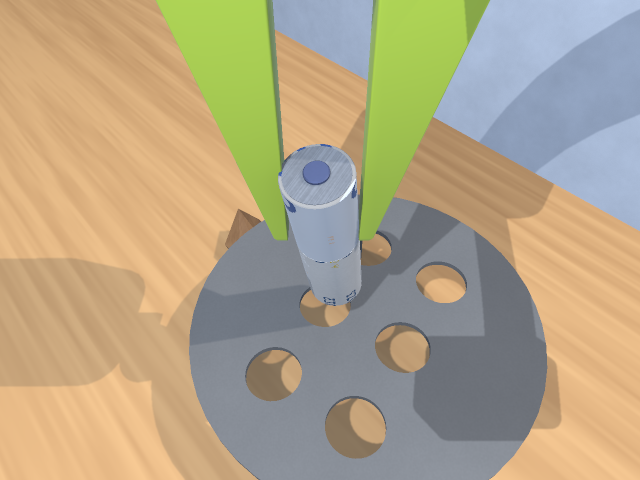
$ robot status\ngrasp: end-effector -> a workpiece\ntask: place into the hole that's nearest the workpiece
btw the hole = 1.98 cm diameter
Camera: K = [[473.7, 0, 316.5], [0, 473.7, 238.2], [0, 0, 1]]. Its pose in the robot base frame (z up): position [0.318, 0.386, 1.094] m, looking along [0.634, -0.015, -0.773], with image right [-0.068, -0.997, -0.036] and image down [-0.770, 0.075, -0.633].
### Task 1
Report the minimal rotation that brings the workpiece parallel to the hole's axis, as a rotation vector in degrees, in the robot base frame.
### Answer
[5, 11, 0]

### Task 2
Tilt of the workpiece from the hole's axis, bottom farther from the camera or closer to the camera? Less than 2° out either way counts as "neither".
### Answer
farther

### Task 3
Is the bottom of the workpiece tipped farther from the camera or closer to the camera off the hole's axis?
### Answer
farther

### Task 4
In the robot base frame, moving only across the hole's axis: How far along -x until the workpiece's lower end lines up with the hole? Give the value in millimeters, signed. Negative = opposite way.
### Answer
-2.0

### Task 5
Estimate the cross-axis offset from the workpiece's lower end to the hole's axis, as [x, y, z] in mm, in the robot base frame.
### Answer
[2.0, 4.0, 0.0]

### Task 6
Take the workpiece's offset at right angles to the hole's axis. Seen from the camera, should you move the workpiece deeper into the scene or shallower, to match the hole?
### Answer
Deeper

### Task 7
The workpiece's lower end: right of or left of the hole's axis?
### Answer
right

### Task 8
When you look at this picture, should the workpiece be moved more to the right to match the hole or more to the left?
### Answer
left

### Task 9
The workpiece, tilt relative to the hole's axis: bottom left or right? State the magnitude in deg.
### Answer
right, 4°

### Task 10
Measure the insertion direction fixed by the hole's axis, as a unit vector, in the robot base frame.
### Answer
[0.00, 0.00, -1.00]
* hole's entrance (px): x=325, y=304
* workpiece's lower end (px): x=335, y=281
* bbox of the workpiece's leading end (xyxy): [310, 258, 361, 306]
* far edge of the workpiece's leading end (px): x=334, y=258
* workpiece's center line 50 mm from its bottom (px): x=322, y=207
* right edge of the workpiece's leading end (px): x=361, y=280

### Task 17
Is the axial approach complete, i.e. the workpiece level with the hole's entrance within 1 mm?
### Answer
no
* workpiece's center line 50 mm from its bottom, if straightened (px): x=334, y=177
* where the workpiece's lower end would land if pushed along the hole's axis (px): x=335, y=307
